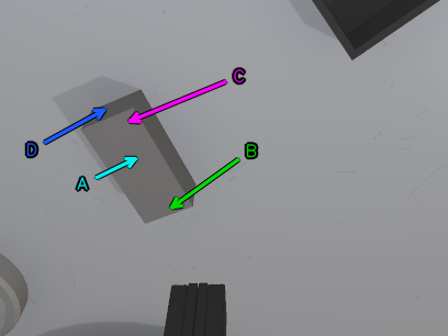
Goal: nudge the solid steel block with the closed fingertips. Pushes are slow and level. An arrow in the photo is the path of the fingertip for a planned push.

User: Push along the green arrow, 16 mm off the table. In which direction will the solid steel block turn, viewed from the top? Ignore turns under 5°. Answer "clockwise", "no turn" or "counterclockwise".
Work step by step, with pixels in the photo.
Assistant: The push goes from (237, 159) to (171, 207).
In the photo, it goes mostly left.
The center of mass is at (143, 159).
The push's line passes below the center of mass.
Pushing left, below the center of mass, turns it clockwise.
Answer: clockwise
